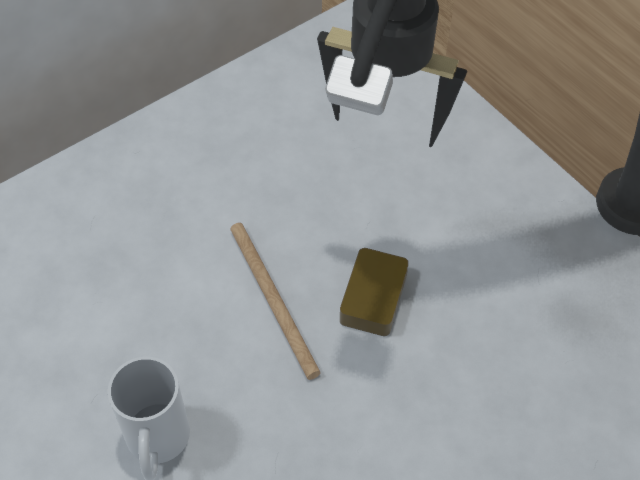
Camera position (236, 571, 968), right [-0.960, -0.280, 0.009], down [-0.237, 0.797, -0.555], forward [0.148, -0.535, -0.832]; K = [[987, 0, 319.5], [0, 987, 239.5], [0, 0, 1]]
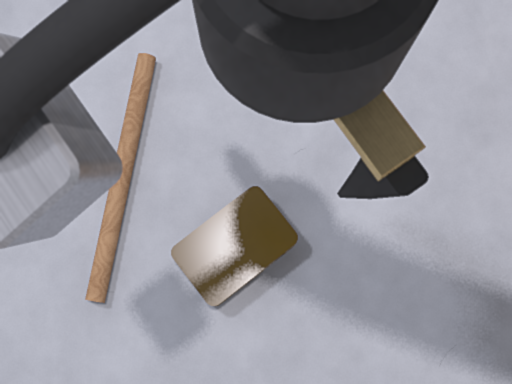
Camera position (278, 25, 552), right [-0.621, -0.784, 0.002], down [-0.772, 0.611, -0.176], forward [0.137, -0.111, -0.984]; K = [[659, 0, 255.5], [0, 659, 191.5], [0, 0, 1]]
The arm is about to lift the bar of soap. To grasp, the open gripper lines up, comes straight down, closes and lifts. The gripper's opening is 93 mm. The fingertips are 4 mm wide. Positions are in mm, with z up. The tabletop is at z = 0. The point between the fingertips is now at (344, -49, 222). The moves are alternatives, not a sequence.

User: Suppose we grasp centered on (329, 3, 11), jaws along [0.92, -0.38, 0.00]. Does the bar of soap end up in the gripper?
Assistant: Yes

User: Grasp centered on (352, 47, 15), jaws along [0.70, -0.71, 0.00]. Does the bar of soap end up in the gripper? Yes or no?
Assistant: No

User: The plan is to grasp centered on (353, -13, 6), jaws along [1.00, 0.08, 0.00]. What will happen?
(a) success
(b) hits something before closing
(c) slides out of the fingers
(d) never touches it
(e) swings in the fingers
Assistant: b

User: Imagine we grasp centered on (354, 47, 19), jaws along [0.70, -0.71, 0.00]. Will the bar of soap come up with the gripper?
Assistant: No

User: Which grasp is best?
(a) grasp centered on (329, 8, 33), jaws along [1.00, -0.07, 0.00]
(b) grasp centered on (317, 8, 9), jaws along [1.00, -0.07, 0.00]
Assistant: (b)

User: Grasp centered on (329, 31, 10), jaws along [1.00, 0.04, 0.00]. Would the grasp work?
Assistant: Yes

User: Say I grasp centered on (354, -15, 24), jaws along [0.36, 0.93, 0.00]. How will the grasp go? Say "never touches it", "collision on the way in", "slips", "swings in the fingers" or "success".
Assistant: slips

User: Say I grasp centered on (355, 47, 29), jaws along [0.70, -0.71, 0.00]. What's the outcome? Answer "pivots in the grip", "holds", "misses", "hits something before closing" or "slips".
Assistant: misses

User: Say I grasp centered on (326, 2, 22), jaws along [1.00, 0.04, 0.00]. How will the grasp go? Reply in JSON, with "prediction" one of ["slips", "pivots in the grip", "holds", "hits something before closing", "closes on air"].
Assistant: {"prediction": "holds"}

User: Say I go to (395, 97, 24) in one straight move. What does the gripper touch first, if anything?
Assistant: Nothing
